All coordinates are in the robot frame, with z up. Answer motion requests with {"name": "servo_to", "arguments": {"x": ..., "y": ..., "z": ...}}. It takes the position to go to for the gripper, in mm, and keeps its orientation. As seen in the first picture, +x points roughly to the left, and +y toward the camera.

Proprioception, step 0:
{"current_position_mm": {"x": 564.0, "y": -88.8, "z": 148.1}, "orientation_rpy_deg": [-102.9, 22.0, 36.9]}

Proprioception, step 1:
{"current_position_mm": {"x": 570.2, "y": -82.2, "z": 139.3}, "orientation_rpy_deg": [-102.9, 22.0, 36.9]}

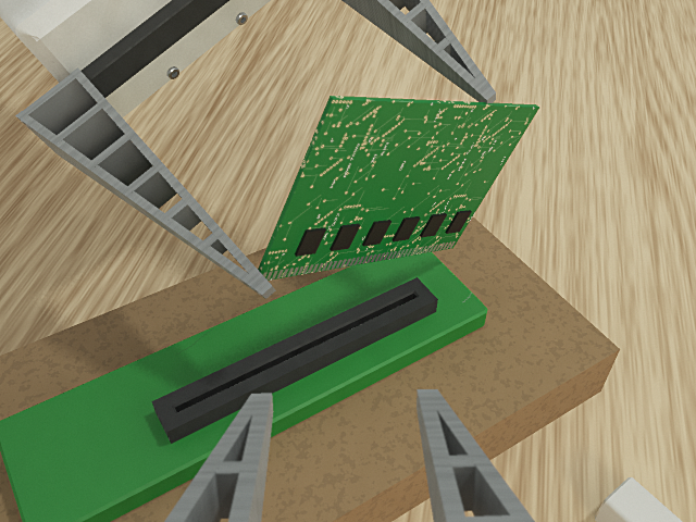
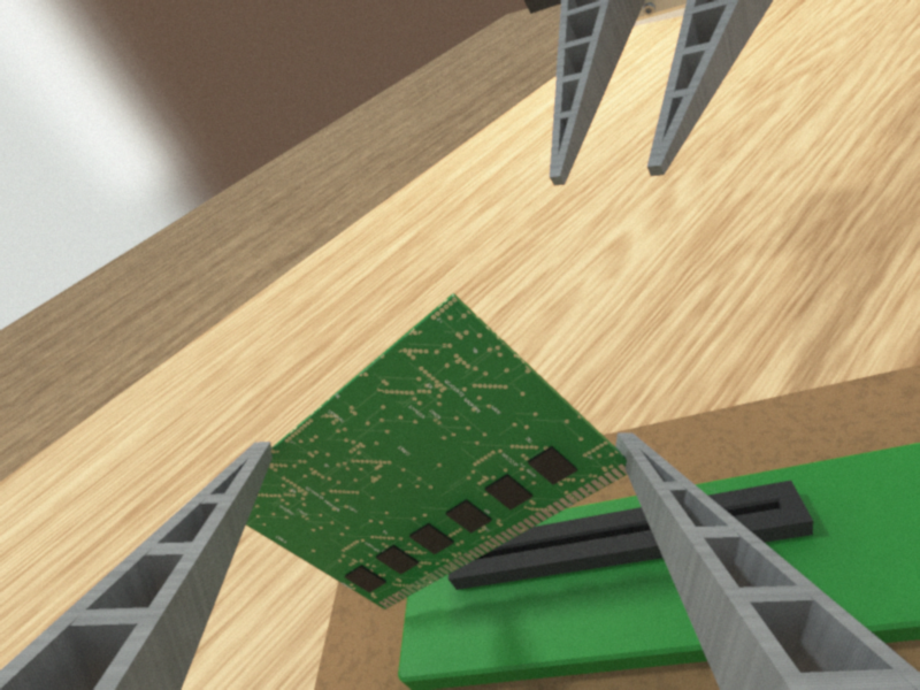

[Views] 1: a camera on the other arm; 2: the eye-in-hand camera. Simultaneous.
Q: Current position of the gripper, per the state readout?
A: {"x": 570.2, "y": -82.2, "z": 139.3}
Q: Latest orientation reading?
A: [-102.9, 22.0, 36.9]
